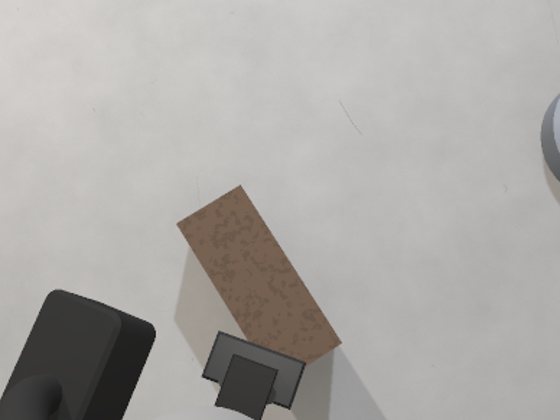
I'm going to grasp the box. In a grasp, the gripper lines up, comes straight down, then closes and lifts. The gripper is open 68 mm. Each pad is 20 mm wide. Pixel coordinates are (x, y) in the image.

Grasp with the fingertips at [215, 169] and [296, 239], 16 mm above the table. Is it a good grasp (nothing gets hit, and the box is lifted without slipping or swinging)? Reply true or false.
false
